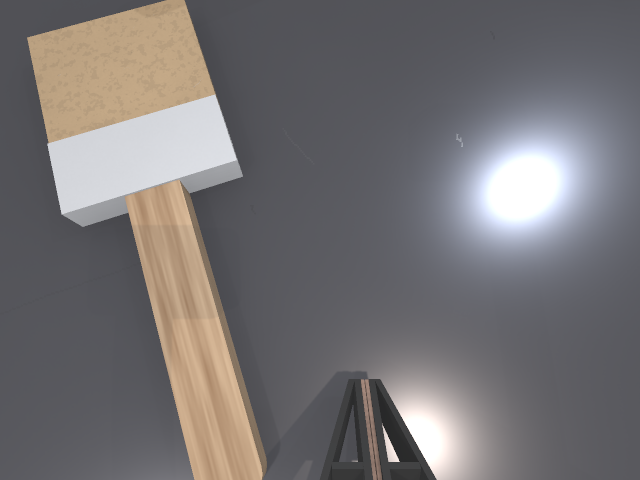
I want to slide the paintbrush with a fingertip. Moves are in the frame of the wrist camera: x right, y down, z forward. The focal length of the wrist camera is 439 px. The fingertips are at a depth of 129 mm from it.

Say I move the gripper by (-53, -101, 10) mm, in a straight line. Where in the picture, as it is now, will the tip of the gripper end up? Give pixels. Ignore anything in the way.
(191, 61)

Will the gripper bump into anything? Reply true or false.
false
